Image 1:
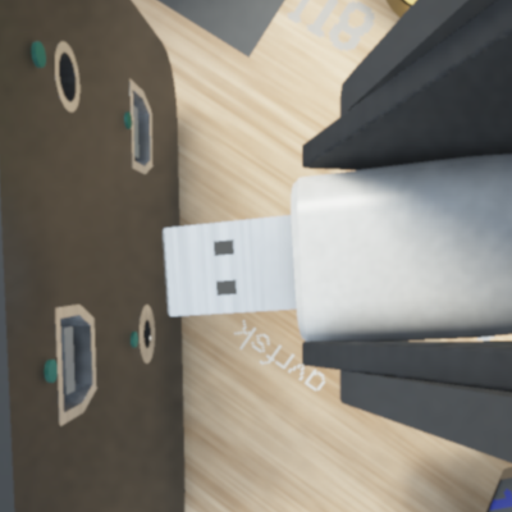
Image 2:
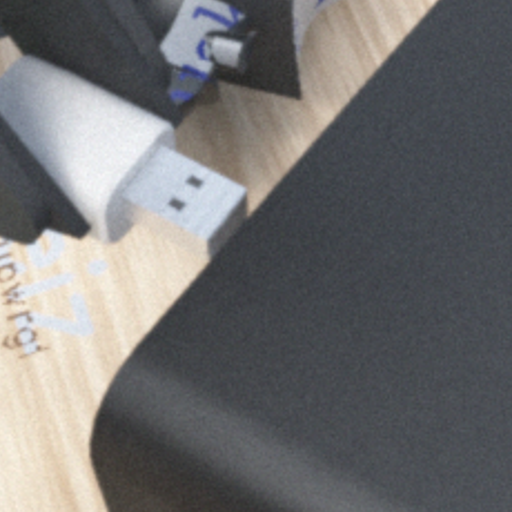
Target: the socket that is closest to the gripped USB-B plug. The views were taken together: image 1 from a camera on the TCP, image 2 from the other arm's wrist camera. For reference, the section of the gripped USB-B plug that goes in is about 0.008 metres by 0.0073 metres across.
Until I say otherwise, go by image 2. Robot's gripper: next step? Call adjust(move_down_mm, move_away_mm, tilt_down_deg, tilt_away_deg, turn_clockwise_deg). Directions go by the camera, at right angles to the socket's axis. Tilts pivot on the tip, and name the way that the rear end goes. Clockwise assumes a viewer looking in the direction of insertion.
adjust(-8.7, 1.2, 0, 6, -1)
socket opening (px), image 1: (77, 360)
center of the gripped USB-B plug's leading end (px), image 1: (176, 272)
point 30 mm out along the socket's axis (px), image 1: (406, 363)
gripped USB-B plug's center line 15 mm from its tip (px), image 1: (336, 259)
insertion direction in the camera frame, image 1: [-0.97, 0.00, 0.24]
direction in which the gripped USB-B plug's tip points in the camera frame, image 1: [-0.94, 0.05, 0.34]
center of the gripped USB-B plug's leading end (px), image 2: (229, 232)
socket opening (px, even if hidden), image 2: (336, 202)
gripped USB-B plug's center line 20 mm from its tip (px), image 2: (83, 156)
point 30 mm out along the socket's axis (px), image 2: (128, 94)
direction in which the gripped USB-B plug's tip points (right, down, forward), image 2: [0.89, 0.43, -0.18]
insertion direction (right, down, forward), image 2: [0.87, 0.41, -0.29]
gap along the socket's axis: 9.3 mm
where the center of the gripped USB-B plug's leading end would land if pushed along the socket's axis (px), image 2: (296, 267)
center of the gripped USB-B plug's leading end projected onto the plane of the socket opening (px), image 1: (85, 274)

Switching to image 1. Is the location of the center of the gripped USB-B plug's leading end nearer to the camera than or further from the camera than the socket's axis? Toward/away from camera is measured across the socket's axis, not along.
further

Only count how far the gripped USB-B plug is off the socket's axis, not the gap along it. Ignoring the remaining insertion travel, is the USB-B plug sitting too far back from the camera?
Yes.
